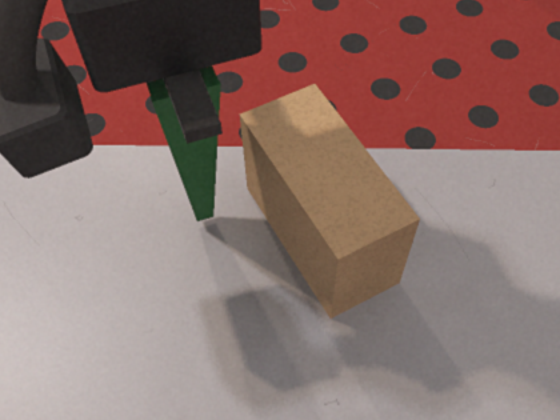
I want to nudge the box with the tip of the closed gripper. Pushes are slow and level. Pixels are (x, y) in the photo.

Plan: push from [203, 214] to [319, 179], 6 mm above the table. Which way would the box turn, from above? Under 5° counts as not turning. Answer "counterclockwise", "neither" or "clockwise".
clockwise
